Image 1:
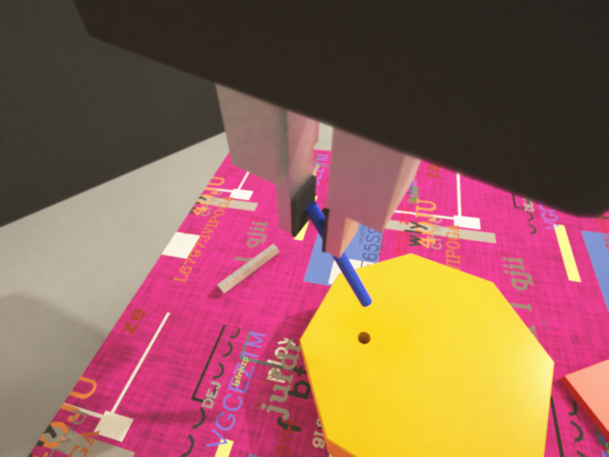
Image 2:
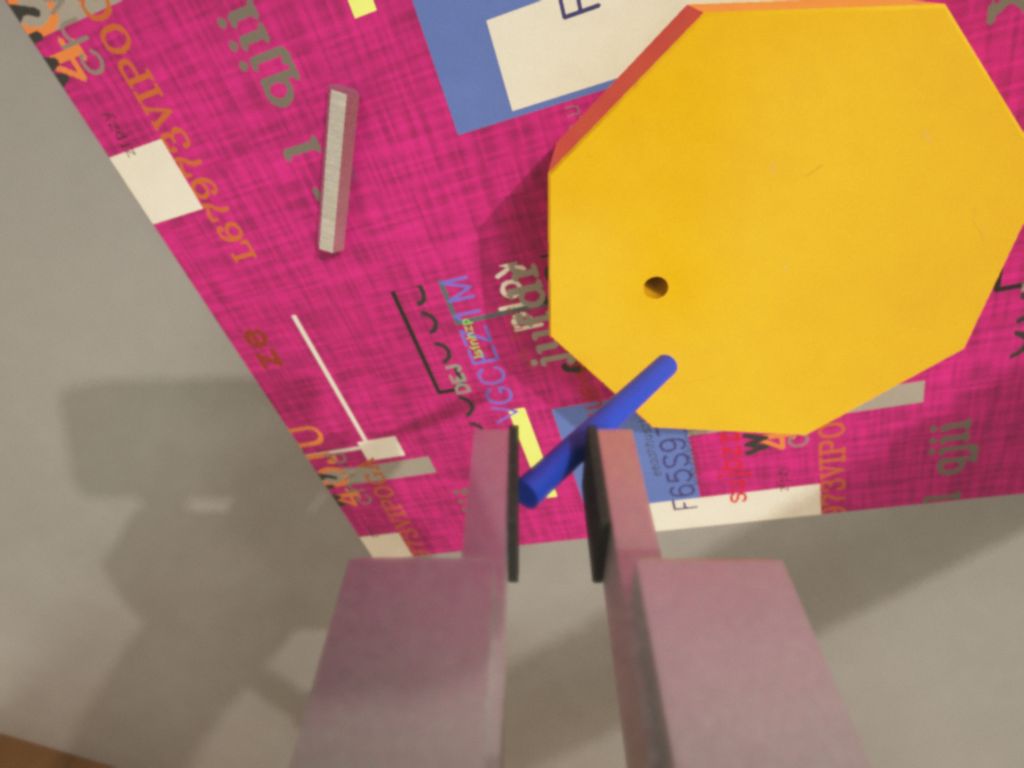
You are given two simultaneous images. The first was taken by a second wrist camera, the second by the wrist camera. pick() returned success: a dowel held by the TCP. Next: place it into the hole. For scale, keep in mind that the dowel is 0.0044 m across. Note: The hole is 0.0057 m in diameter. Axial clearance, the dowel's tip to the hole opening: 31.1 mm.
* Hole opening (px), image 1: [363, 337]
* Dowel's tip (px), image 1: [366, 302]
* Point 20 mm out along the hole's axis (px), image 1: [366, 315]
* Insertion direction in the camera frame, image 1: [0.08, 0.67, 0.74]
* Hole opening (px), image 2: [655, 287]
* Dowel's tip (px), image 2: [666, 365]
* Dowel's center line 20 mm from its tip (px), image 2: [612, 414]
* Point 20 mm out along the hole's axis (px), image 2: [662, 332]
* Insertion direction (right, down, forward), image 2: [0.12, -0.57, 0.81]
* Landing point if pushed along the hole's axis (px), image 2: [655, 290]
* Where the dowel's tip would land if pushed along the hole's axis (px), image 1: [363, 339]
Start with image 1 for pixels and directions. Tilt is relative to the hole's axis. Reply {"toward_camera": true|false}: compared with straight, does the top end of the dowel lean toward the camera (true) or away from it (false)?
{"toward_camera": false}
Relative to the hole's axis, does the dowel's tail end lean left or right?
Left
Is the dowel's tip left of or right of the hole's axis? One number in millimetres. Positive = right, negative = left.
0
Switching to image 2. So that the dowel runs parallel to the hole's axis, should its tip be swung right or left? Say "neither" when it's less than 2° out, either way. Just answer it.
Left
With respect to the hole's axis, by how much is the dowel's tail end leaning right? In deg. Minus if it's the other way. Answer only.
-29
